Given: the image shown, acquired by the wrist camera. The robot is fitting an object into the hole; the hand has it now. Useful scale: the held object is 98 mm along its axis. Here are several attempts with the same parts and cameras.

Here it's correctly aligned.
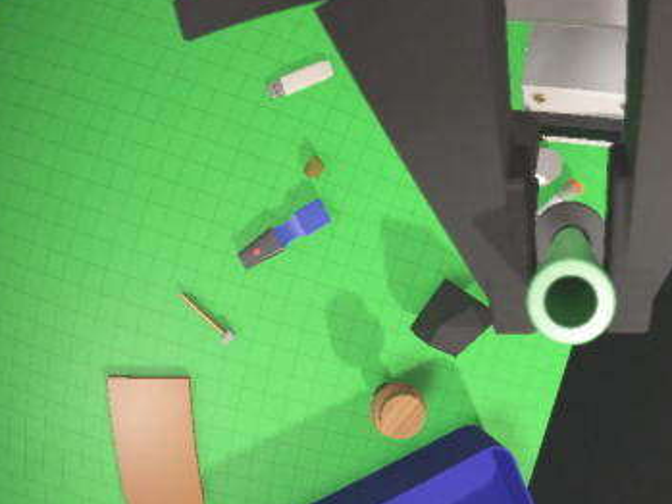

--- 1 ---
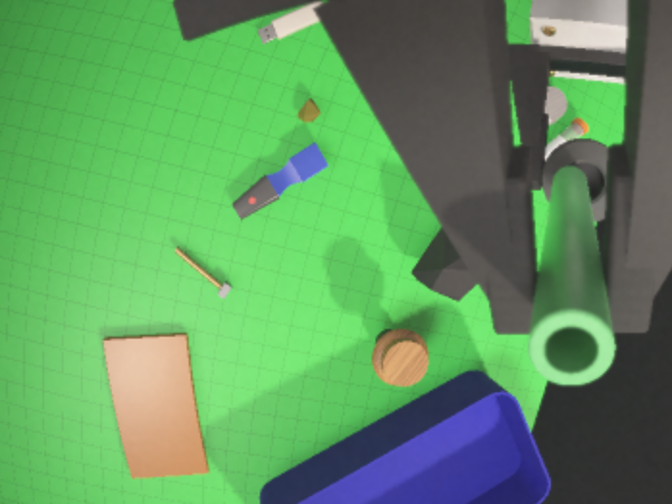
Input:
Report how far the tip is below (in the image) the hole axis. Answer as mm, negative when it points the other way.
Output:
0
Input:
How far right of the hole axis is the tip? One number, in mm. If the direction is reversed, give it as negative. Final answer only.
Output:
-4
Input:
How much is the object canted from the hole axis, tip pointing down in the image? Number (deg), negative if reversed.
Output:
-8
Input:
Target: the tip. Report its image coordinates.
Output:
(569, 182)

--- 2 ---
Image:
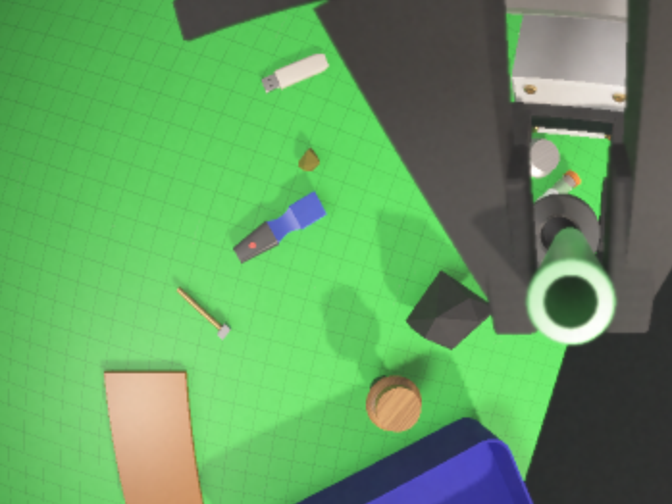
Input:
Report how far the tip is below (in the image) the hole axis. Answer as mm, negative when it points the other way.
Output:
2
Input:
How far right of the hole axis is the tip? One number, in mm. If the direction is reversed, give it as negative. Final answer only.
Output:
3
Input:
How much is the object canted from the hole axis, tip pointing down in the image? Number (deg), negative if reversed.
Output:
1
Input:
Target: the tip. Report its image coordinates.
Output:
(570, 244)
